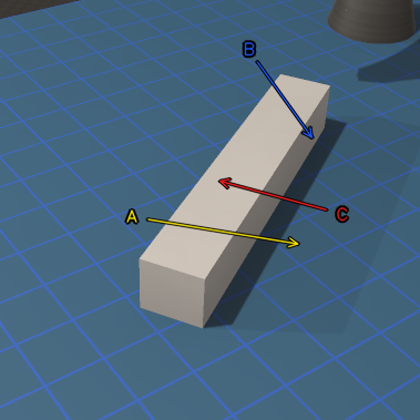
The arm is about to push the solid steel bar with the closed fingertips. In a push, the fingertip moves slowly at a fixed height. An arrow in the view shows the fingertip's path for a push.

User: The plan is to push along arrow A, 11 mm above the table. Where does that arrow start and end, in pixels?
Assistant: From [147, 219] to [297, 243]

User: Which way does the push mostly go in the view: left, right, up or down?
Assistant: right

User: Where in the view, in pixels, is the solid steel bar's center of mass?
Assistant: [247, 182]

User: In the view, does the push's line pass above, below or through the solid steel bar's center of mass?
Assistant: Below it

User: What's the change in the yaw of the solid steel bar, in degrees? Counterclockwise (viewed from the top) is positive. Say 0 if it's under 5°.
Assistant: 36
